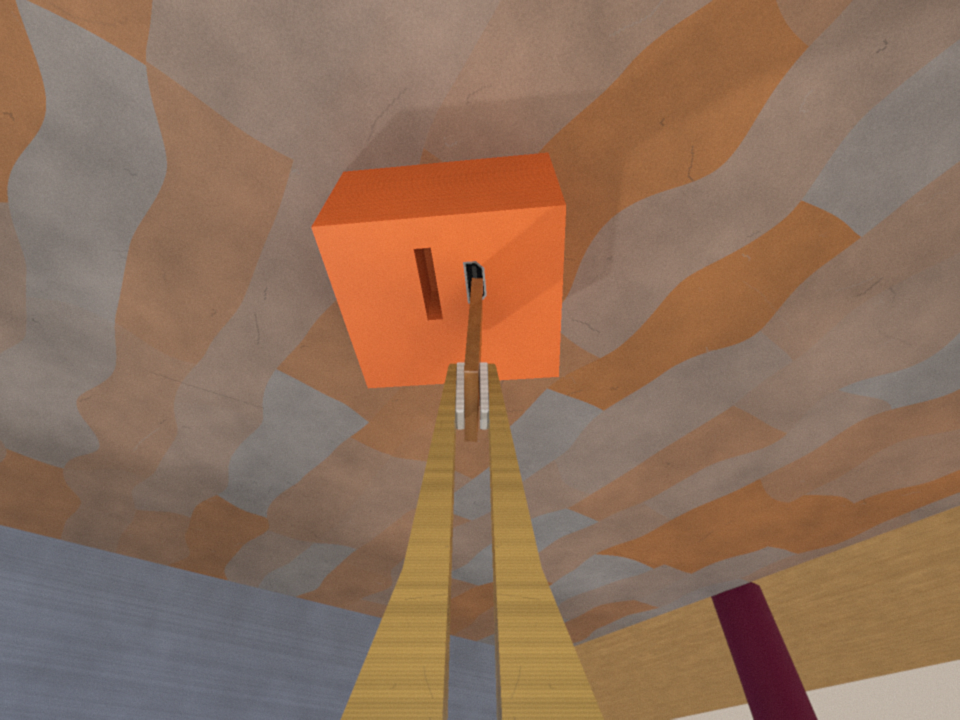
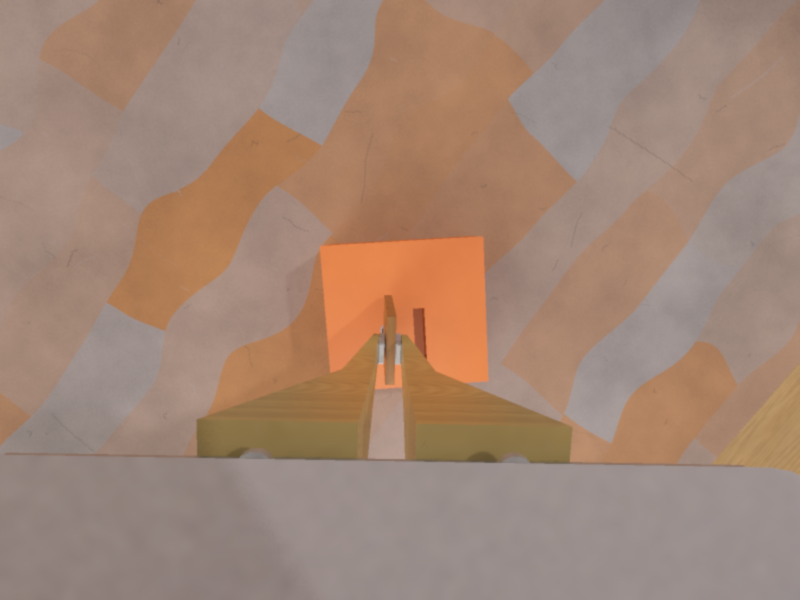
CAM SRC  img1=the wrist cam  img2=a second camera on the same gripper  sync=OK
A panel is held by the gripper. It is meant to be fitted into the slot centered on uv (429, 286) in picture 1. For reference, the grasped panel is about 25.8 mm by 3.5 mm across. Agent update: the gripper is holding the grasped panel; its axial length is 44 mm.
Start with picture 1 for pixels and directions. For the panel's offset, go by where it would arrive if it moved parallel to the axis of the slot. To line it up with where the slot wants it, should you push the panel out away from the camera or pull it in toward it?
Pull in
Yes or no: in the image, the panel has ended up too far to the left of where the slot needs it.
No
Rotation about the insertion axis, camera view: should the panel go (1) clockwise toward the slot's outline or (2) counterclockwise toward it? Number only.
2
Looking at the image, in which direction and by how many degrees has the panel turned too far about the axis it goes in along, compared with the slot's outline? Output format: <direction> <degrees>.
clockwise 5.4
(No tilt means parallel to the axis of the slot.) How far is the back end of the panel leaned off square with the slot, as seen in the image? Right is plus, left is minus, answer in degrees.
-2.3°
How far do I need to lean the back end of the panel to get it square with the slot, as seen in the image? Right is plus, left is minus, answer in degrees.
2.3°
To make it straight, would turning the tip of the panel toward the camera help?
Yes
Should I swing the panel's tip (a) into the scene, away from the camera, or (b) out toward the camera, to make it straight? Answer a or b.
b
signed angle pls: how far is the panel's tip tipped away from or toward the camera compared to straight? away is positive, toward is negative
+2.2°
